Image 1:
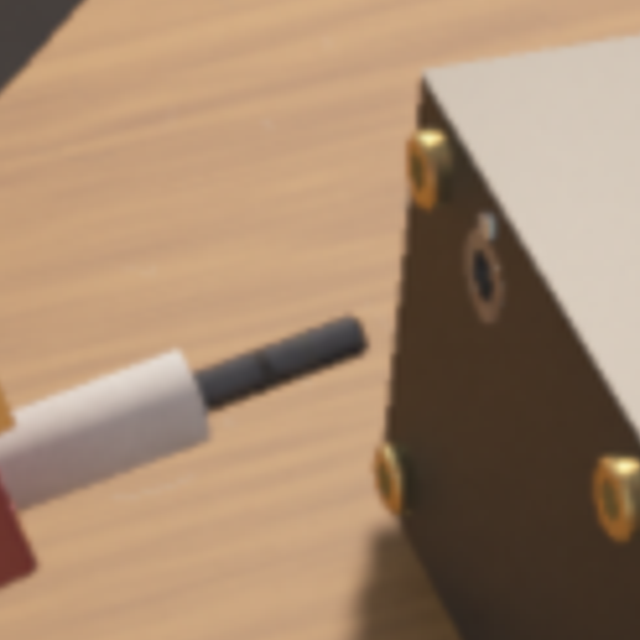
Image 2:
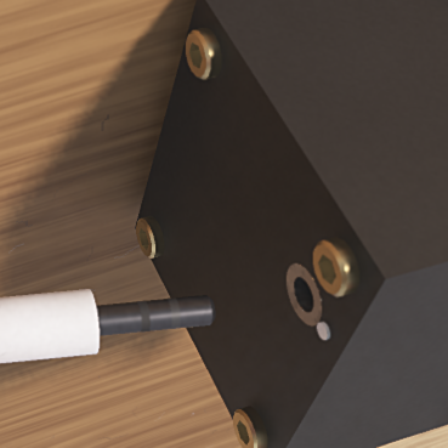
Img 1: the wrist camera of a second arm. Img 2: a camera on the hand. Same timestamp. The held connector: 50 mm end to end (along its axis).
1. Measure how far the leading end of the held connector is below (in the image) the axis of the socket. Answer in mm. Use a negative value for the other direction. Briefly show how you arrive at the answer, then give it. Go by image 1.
Leading end at [362, 332], socket at [483, 276]
Gap along the axis ≈ 10.3 mm
Pushed straight in, it lands at [488, 311]
Its miss has a component of 35.1 px toward the bottom of the picture
Scale that way ≈ 12.99 px/mm
Offset = 35.1 / 12.99 = 2.7 mm
Final answer: 2.7
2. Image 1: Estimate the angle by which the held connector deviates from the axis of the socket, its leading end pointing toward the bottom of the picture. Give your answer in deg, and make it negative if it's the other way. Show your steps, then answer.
Leading end at [362, 332]
20 mm back along its center line: [119, 423]
If it were straight, that would be at [112, 375]
The difference has a component of 49.0 px toward the bottom of the picture
At about 13.17 px/mm, that's 49.0 / 13.17 = 3.7 mm
Its back end leans asin(3.7 / 20) = 11° that way, so its leading end points toward the top of the picture
Final answer: -11
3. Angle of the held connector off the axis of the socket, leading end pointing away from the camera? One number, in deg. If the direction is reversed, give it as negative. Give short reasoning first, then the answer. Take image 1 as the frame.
If it were straight, the held connector would be seen about 72° from end-on
It's seen about 79° from end-on
Its back end leans 79 - 72 = 7° further from the camera, so its leading end points nearer to the camera
Final answer: -7
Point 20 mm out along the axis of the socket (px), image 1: [236, 318]
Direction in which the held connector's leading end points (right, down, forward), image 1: [0.93, -0.35, 0.08]
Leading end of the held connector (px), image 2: [212, 309]
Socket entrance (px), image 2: [303, 294]
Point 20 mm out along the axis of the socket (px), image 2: [145, 339]
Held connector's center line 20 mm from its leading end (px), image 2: [40, 326]
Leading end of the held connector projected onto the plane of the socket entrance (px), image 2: [291, 287]
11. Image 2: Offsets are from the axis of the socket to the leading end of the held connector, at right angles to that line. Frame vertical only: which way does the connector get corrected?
Toward the bottom
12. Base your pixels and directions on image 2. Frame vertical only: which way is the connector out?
Toward the top
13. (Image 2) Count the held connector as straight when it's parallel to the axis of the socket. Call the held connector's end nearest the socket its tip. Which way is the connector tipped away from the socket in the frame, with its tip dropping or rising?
dropping
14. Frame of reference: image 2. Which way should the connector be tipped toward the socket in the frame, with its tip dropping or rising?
rising
